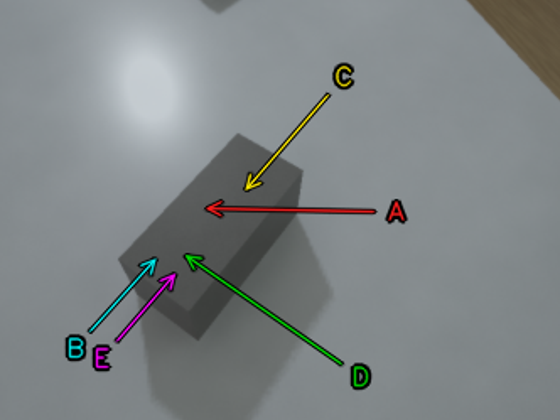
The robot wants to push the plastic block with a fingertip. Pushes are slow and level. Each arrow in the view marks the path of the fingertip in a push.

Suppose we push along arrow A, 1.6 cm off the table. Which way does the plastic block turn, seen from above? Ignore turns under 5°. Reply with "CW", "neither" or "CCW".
CCW
